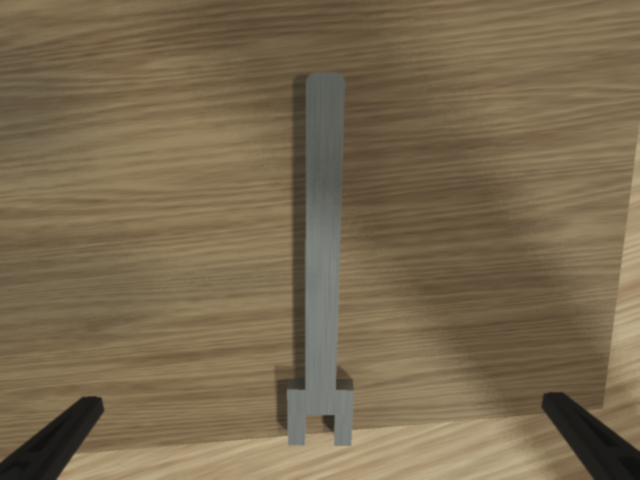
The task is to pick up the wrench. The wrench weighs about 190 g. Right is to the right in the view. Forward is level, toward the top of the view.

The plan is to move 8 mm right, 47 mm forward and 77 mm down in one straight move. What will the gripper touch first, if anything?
Nothing

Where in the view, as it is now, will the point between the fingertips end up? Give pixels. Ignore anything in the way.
[341, 158]

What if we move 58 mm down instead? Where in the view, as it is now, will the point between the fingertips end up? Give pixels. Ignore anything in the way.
[321, 293]

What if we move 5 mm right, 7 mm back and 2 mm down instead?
[342, 419]
